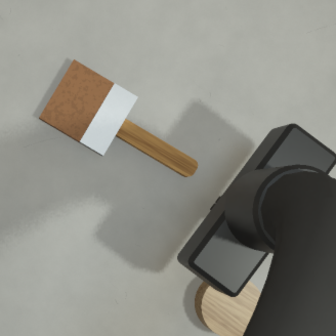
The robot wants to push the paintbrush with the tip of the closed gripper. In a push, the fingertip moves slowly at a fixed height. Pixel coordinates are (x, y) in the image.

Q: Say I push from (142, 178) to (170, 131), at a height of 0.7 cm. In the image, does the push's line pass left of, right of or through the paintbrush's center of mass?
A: Right of it

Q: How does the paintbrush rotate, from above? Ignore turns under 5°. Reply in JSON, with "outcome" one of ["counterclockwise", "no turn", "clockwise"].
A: {"outcome": "counterclockwise"}
